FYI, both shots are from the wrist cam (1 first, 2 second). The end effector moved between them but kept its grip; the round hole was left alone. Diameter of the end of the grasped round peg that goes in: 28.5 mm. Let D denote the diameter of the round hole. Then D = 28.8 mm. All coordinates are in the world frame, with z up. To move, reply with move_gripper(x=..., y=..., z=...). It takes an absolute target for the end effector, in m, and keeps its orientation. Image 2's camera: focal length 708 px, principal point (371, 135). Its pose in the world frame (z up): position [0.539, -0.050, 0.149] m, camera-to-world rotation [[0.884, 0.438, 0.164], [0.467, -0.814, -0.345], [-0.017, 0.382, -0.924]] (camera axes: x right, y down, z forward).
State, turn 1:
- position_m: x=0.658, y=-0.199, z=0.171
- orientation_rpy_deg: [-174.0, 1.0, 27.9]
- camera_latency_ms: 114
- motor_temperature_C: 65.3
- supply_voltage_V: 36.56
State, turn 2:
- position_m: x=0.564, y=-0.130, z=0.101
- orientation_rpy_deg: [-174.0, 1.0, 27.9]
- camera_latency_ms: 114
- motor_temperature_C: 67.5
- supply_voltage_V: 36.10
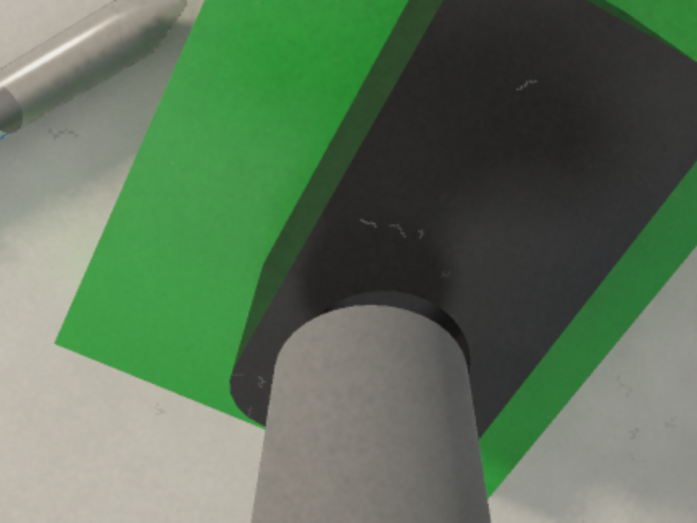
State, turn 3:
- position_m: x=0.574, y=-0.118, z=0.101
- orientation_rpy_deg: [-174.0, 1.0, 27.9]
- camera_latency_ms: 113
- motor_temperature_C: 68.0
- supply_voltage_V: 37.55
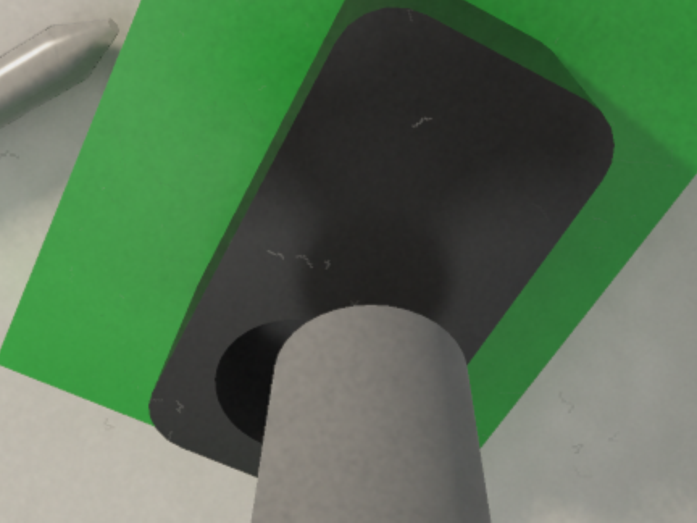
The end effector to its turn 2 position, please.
move_gripper(x=0.564, y=-0.130, z=0.101)
